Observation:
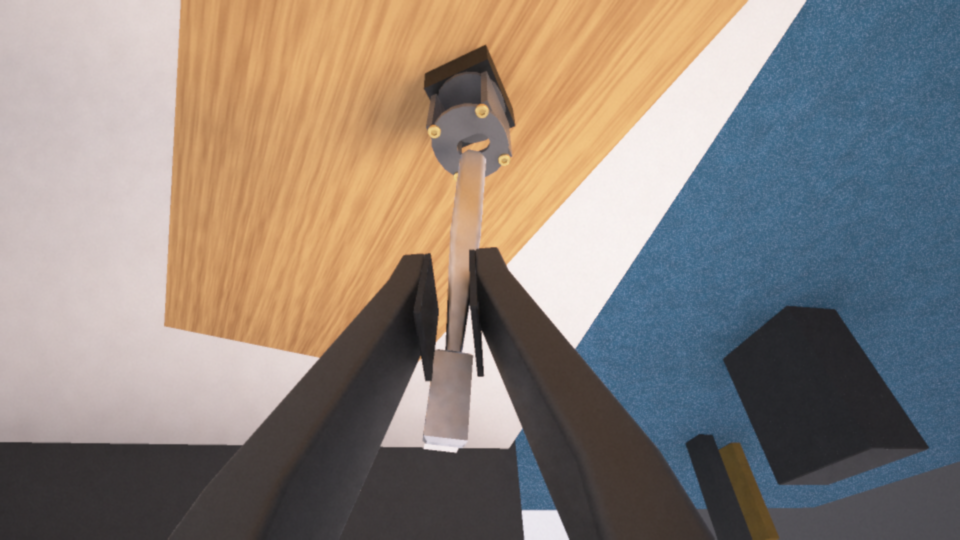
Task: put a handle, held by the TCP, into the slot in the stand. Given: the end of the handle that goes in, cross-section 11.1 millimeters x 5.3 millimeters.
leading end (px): (473, 153)
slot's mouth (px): (473, 145)
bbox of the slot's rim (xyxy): [456, 133, 489, 157]
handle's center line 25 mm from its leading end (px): (469, 191)
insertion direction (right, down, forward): [0.00, -0.70, 0.71]
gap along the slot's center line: 11 mm
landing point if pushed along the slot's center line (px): (473, 140)
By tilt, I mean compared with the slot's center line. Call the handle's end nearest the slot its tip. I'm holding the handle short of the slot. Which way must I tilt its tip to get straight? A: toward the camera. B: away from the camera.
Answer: B
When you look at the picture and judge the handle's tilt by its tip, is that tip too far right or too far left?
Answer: The tip is too far right.
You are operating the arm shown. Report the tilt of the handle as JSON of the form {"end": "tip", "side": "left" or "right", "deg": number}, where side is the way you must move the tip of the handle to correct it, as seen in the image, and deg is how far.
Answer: {"end": "tip", "side": "left", "deg": 2.9}
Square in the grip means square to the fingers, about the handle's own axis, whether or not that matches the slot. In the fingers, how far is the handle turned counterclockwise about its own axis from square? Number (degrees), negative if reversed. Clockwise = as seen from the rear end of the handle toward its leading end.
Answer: -14.4
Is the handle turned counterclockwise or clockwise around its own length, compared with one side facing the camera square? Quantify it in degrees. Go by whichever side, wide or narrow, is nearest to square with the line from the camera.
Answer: clockwise, 5.3°
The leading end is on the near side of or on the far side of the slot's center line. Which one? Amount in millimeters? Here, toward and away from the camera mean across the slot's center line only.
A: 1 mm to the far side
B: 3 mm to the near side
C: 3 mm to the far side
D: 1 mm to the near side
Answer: B
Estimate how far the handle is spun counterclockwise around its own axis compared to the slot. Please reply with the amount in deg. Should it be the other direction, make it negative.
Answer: -34.9
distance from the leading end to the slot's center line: 3 mm
